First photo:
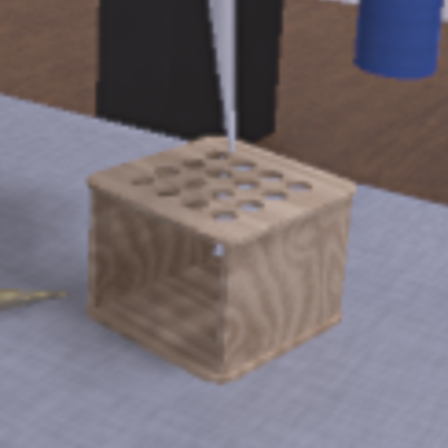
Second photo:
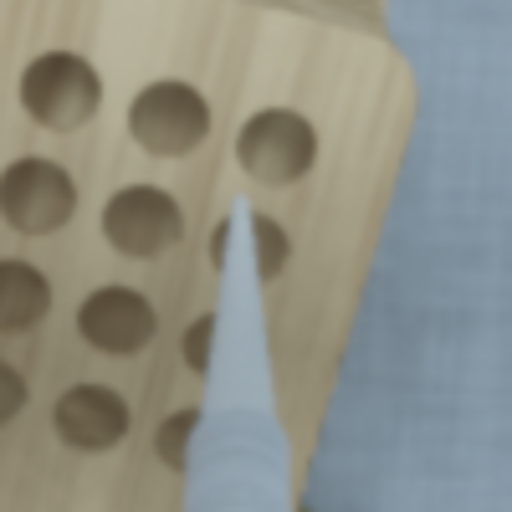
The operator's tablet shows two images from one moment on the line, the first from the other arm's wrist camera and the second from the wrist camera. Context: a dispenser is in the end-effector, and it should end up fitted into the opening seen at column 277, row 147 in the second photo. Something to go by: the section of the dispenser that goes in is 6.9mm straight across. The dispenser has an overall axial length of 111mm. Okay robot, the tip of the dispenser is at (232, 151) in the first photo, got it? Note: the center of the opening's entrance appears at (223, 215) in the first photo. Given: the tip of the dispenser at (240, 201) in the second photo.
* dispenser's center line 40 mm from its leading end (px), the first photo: (222, 18)
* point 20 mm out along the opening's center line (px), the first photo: (227, 152)
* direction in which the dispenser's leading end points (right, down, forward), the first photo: [0.07, 0.97, 0.25]
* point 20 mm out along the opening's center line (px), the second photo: (282, 200)
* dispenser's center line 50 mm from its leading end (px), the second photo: (238, 464)
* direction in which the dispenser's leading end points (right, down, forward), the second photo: [-0.01, -0.54, 0.84]
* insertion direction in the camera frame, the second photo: [-0.03, -0.40, 0.92]
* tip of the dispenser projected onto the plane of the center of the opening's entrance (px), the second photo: (238, 150)
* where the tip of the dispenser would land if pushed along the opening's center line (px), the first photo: (228, 210)
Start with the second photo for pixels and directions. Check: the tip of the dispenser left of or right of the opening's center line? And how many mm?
left, 4.3 mm
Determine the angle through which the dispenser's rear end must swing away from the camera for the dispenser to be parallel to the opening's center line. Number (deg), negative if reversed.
-9
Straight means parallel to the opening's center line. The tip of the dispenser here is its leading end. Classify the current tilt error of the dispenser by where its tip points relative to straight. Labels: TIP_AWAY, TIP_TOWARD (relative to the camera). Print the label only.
TIP_TOWARD
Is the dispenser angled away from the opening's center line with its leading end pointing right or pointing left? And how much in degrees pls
right, 2°
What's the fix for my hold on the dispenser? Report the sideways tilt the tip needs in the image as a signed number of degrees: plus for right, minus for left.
-2°
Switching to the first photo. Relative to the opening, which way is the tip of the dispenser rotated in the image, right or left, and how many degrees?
Right, 8 degrees
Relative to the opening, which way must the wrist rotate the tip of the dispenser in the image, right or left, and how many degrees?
Left, 8 degrees
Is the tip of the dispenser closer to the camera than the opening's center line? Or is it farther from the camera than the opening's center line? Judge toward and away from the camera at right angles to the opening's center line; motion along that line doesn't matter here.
farther
